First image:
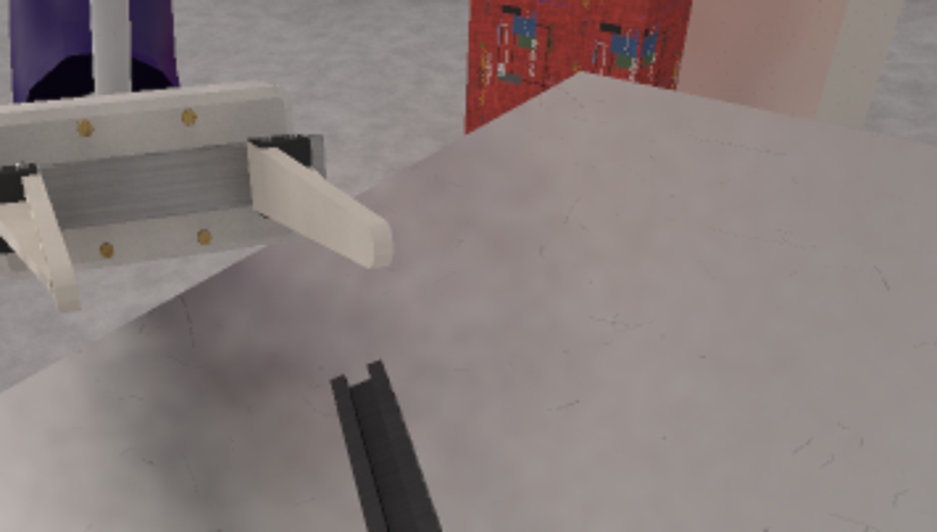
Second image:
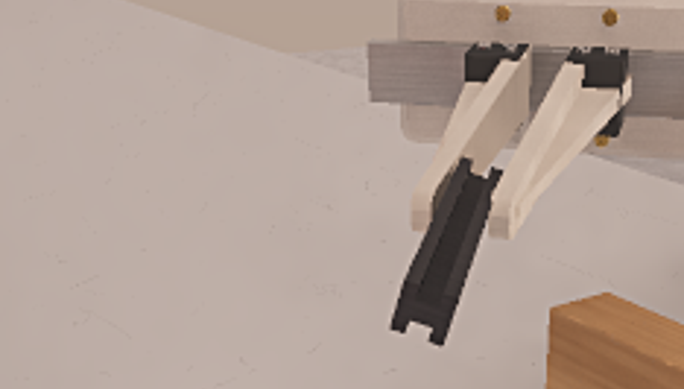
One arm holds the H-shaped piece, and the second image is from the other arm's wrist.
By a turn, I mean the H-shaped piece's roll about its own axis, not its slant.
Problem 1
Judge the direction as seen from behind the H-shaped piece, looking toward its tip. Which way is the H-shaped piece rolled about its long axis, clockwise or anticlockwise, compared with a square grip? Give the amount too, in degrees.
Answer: 17° anticlockwise
